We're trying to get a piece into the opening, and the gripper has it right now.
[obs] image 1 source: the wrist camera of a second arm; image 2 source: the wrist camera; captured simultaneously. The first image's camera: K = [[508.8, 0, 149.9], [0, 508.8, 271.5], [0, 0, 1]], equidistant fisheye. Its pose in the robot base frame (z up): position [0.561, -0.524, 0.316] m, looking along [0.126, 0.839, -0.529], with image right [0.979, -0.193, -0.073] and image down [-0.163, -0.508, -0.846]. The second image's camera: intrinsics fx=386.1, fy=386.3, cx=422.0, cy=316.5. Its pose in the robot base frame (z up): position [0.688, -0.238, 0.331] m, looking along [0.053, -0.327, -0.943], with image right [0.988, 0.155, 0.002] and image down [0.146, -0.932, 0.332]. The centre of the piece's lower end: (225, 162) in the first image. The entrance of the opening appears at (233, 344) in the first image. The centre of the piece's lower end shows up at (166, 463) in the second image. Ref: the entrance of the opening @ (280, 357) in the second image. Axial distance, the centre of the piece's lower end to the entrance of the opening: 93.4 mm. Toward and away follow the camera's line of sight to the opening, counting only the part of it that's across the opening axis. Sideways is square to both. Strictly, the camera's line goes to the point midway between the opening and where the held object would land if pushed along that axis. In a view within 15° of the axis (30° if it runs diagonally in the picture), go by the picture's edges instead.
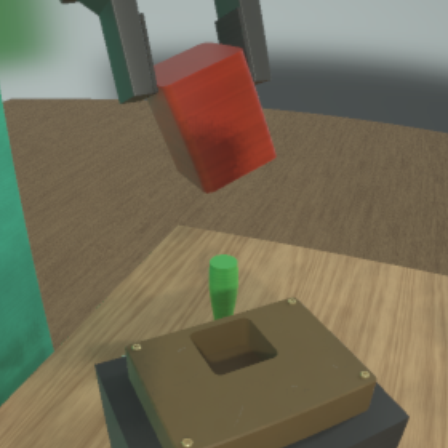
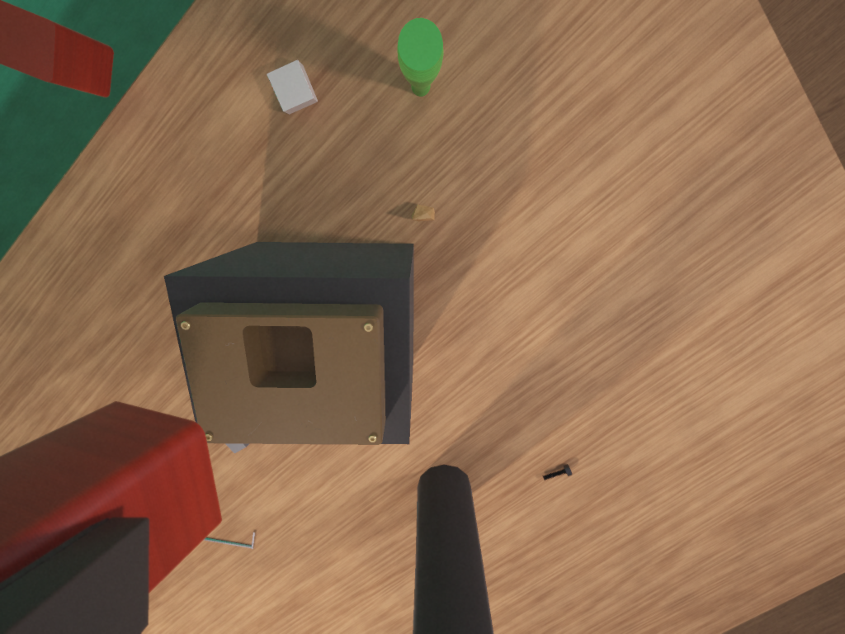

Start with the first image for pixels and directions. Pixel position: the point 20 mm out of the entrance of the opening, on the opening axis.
(234, 313)
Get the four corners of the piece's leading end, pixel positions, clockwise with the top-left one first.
(174, 168), (239, 134), (280, 155), (207, 195)
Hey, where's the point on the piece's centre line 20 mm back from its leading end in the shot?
(210, 122)
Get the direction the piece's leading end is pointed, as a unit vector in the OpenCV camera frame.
[0.38, 0.73, 0.57]
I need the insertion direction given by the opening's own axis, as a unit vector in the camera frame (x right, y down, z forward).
[0.07, 0.85, 0.53]
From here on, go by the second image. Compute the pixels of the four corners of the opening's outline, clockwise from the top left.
(241, 325), (311, 326), (317, 388), (250, 387)
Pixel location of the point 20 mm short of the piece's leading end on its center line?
(90, 516)
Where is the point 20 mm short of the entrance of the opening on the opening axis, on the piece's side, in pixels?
(265, 375)
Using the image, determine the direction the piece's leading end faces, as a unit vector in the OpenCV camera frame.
[0.32, -0.30, 0.90]
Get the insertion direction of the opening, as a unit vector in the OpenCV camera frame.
[0.00, -0.33, 0.94]
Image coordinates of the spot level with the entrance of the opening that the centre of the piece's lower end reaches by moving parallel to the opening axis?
(278, 339)
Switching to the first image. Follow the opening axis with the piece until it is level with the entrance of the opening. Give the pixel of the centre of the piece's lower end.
(224, 332)
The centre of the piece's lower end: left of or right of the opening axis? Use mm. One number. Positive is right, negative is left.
-5
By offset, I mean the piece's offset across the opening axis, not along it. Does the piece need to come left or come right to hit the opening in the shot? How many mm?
Right, 5 mm
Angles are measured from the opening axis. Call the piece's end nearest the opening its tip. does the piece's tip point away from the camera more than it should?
yes
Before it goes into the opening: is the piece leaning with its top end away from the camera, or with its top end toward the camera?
toward
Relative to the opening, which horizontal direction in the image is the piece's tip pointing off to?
Right
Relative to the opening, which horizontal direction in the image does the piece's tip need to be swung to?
Left
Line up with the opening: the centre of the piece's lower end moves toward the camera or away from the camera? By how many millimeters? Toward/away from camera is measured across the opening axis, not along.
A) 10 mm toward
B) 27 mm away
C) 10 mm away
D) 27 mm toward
A
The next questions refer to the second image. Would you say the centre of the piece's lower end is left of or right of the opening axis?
left
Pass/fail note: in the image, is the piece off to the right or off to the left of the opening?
Off to the left
